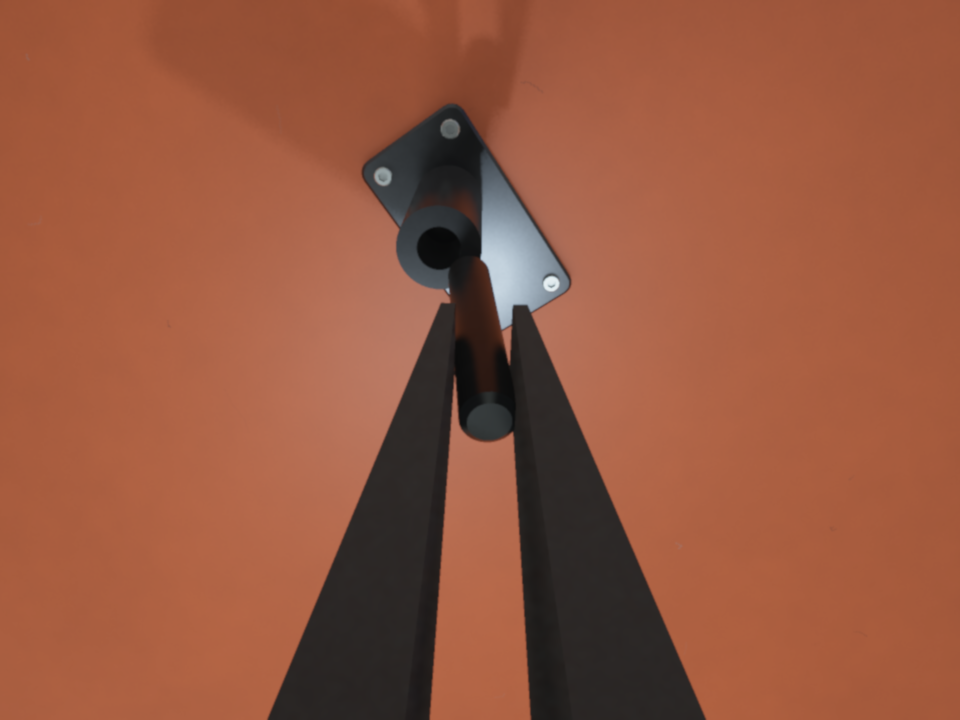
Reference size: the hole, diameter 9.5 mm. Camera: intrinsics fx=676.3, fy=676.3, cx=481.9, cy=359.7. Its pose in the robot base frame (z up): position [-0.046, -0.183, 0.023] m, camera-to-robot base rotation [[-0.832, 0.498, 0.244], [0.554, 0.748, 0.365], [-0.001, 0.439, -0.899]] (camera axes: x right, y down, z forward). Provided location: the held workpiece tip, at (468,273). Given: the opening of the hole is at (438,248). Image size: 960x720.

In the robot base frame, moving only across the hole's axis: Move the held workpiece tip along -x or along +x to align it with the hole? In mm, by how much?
+x, 2.9 mm

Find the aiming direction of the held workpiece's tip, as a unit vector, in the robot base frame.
[0.02, -0.09, -1.00]

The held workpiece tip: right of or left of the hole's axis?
Right

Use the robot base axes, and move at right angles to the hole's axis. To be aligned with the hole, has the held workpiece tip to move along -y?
Yes

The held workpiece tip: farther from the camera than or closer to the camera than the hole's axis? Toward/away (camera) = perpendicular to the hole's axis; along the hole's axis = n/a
Farther

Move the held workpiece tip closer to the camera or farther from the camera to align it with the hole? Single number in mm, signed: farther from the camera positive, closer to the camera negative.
-3.3

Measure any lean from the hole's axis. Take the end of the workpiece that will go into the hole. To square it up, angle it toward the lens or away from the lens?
Away from the lens

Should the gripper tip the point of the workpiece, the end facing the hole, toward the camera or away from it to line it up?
Away from it

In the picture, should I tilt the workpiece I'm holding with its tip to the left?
No

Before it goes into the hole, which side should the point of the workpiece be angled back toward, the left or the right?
It should be angled back toward the right.

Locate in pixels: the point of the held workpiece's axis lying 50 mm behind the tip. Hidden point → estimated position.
(487,404)

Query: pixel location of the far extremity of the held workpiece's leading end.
(466,287)

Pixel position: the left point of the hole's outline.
(416,245)

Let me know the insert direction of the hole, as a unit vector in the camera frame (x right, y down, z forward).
[0.00, -0.44, 0.90]

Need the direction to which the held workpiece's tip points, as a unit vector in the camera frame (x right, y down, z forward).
[-0.07, -0.49, 0.87]

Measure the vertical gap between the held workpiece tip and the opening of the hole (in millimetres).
3.7 mm

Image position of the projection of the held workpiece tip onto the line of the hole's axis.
(437,253)

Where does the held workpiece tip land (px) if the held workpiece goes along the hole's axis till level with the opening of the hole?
(468,267)

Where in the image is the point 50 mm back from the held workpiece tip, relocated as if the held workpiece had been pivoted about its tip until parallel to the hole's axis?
(462,386)
